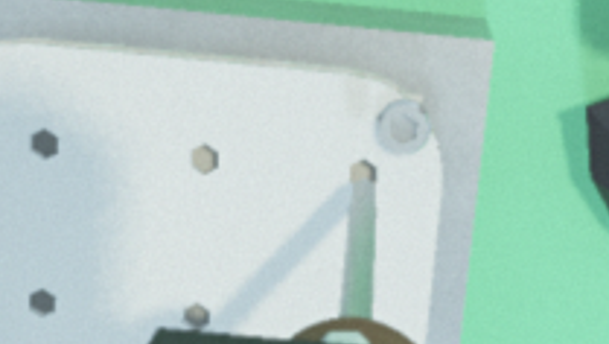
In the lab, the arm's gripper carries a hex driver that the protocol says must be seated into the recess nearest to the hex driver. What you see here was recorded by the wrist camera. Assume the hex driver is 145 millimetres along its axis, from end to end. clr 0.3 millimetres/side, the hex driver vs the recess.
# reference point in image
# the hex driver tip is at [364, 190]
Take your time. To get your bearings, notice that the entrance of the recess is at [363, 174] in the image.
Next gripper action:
It's lined up and straight, so slide it straight in.
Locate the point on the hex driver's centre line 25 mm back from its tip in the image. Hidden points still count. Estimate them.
[360, 241]
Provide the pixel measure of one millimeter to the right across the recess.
8.0
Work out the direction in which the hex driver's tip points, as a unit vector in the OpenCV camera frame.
[0.00, -0.41, 0.91]
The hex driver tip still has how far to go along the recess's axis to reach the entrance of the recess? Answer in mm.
Unclear from nearly end-on: about 2 to 26 mm. A look from the side would settle it.
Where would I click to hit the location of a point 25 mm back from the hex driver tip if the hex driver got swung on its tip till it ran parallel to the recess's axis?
[360, 241]
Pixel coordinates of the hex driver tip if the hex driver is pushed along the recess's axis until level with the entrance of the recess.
[364, 178]
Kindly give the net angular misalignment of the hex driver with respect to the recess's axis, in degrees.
0
